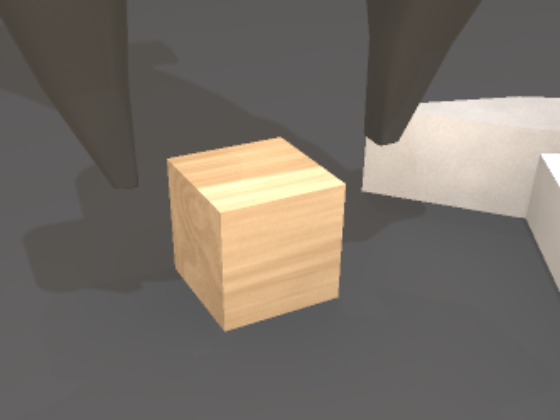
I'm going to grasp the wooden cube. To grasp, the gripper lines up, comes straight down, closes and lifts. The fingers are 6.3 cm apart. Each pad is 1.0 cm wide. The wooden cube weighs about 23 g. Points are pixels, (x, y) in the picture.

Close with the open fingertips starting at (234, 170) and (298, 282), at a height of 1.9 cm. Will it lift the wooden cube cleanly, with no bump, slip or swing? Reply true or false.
true
